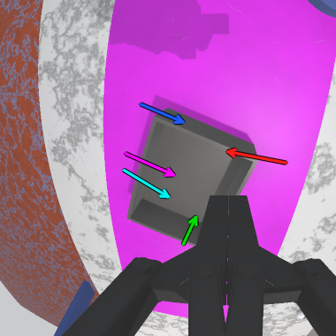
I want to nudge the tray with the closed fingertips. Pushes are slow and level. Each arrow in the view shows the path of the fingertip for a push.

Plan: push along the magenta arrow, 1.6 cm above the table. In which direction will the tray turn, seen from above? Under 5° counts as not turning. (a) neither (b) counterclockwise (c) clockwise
a
